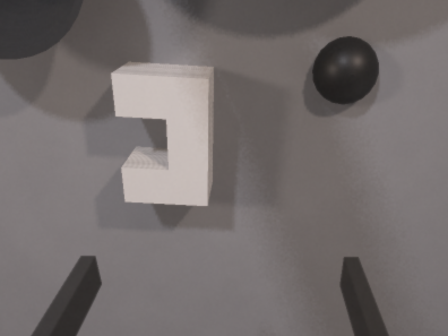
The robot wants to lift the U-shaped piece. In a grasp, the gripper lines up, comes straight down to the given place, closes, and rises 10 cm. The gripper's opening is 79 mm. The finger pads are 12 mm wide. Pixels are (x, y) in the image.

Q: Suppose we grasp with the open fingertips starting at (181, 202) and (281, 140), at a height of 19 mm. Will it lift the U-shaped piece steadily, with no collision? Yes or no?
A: No
